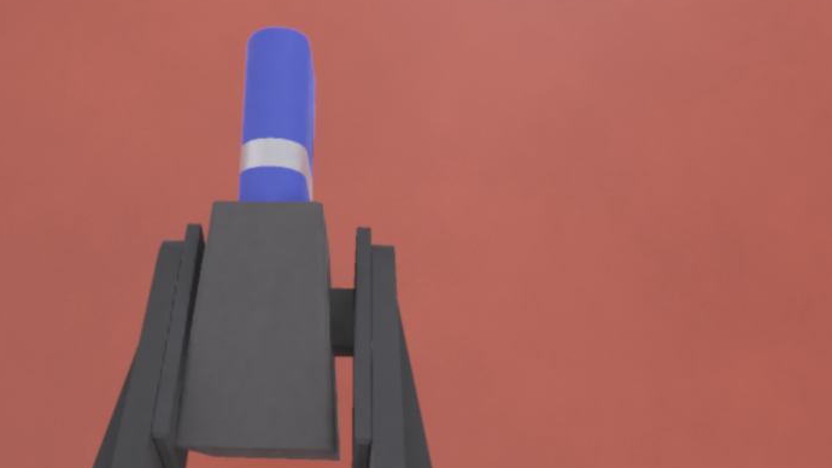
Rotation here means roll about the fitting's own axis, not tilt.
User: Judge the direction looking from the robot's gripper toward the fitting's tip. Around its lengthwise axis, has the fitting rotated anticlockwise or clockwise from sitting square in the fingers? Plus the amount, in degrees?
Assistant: anticlockwise, 2°
